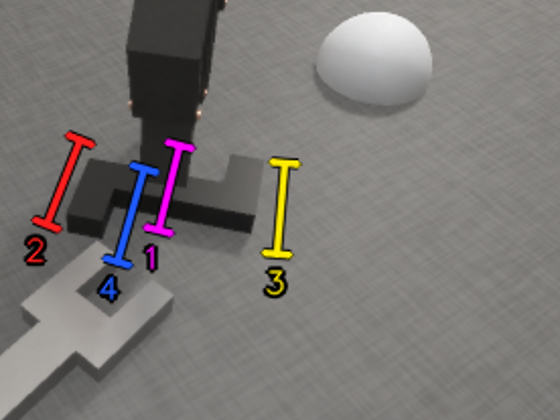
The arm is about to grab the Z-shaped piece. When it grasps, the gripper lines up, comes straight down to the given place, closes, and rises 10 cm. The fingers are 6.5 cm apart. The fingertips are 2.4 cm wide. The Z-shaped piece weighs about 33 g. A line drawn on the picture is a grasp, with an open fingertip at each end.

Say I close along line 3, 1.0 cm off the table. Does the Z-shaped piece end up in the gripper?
No
